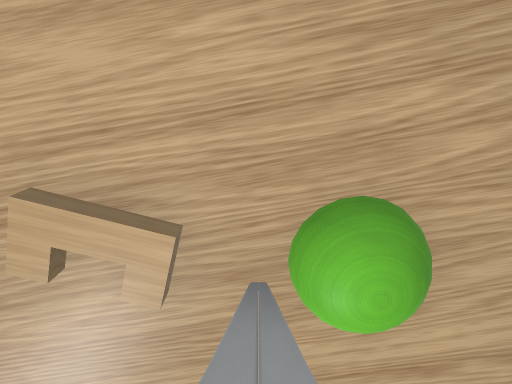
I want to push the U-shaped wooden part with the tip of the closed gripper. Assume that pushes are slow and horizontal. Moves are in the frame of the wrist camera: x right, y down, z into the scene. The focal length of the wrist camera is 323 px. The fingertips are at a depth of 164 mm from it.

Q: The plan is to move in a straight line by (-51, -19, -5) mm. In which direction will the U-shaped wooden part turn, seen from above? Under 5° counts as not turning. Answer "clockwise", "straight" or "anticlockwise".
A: straight

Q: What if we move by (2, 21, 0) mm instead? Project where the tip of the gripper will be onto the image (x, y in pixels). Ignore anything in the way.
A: (262, 327)

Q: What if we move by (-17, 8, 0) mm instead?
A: (225, 301)
